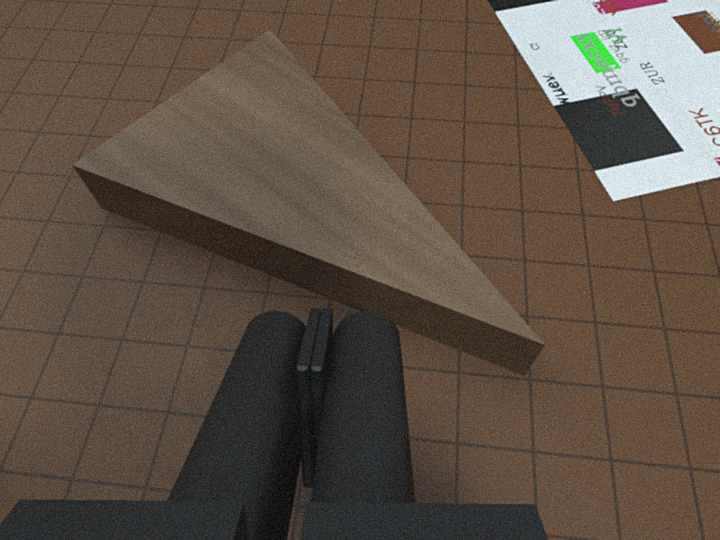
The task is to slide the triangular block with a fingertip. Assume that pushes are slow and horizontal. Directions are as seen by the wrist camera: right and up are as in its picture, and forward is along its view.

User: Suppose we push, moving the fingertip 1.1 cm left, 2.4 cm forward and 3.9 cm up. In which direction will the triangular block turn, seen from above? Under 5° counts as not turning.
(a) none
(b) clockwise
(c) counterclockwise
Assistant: c

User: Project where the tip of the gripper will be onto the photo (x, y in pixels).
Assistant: (285, 184)

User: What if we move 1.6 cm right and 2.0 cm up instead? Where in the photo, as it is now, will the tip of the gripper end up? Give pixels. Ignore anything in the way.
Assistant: (403, 260)

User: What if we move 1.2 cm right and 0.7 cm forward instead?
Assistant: (380, 355)

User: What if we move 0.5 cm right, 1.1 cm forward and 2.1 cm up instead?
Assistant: (348, 255)
